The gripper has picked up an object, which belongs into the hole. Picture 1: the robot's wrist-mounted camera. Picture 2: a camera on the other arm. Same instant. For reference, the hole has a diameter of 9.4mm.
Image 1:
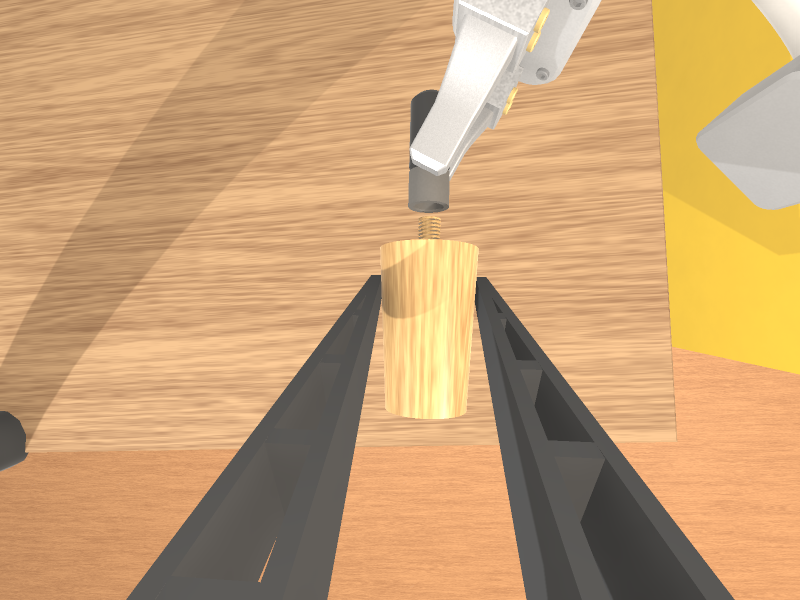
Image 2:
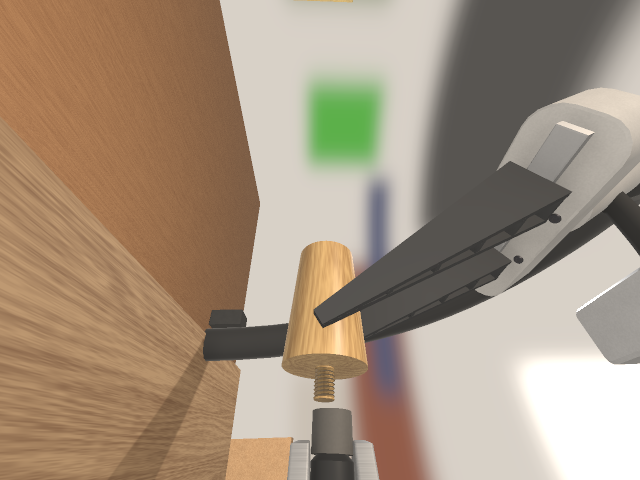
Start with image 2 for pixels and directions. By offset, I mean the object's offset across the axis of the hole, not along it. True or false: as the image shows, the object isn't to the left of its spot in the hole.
False
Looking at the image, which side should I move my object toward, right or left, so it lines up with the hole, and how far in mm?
Right, 3 mm
